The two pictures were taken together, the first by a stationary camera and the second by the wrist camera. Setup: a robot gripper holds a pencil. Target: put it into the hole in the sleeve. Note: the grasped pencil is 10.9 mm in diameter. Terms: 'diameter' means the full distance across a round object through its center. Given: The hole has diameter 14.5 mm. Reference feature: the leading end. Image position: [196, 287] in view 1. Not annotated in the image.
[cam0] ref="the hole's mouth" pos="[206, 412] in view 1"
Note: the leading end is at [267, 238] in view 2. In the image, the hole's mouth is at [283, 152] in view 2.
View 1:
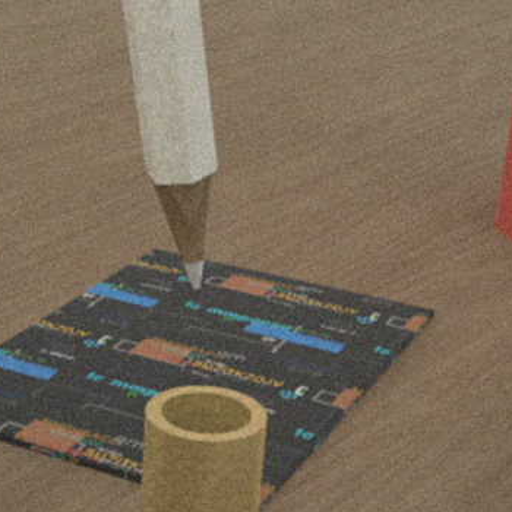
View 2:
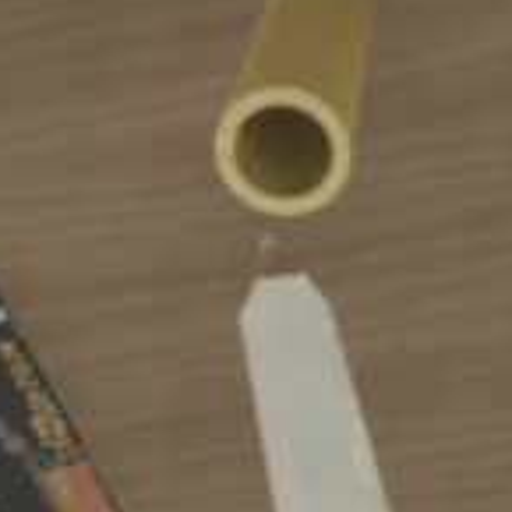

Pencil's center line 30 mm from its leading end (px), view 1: [173, 105]
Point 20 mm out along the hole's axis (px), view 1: [214, 296]
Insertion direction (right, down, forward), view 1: [-0.03, 0.91, 0.41]
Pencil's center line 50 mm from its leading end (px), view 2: [317, 449]
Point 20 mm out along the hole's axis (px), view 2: [268, 209]
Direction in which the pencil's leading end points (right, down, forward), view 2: [-0.23, -0.53, 0.82]
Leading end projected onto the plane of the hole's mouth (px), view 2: [282, 180]
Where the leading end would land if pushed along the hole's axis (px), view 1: [188, 402]
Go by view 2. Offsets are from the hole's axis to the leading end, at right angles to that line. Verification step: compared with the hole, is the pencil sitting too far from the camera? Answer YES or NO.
YES
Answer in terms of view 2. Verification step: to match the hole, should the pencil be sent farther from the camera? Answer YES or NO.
NO
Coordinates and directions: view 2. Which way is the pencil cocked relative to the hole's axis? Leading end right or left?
Left
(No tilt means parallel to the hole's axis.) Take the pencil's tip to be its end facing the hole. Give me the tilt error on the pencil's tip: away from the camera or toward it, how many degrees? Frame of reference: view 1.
Away from the camera, 7.5°
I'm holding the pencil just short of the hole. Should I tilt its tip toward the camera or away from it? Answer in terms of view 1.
Toward the camera.
